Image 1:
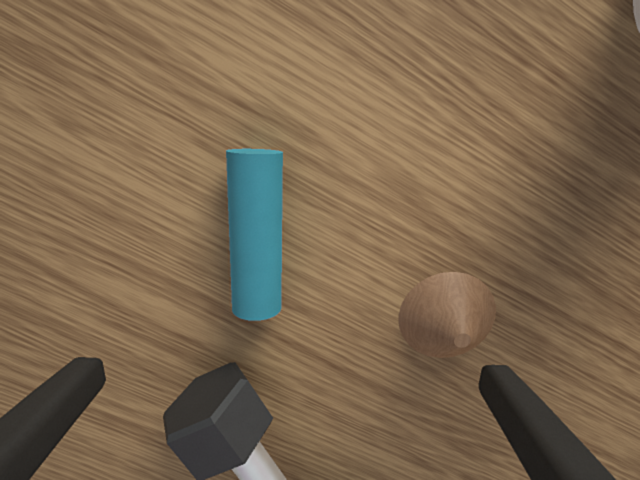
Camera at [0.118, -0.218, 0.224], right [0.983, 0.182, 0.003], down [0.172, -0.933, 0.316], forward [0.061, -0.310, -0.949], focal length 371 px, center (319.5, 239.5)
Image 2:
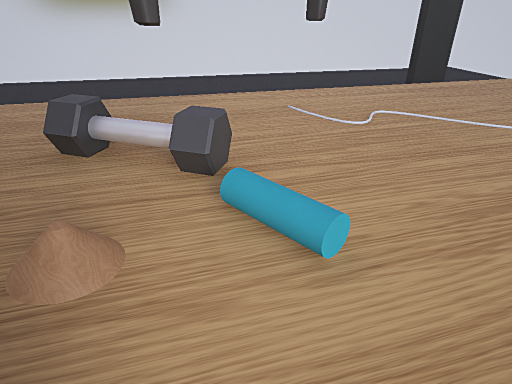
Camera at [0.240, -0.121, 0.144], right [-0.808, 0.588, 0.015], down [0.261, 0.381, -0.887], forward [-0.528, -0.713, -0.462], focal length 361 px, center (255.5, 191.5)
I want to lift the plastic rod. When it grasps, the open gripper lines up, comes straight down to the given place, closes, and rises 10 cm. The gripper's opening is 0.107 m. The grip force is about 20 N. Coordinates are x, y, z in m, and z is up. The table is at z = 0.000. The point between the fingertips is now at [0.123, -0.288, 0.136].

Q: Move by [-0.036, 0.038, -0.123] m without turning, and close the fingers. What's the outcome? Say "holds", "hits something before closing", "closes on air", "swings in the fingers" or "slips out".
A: holds
